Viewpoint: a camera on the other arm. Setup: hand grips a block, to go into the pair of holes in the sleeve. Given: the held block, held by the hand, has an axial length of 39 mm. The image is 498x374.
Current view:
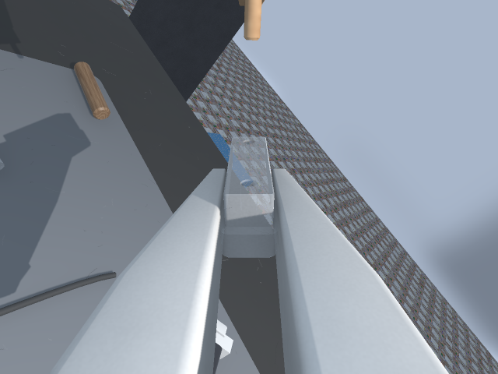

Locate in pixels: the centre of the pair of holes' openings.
(249, 159)
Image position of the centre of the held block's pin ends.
(250, 39)
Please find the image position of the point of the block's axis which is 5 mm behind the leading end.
(251, 20)
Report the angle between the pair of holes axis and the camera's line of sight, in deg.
67°
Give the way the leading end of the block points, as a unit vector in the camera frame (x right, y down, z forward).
[-0.04, 0.89, 0.44]
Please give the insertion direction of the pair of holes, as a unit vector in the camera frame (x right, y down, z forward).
[0.00, 0.89, 0.46]
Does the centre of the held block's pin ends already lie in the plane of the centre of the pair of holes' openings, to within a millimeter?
No
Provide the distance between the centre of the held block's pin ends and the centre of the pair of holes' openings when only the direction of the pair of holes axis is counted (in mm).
41 mm
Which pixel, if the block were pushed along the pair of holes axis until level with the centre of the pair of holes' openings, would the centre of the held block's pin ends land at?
(250, 159)
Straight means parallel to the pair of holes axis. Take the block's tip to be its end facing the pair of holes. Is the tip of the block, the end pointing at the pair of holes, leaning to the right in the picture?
No
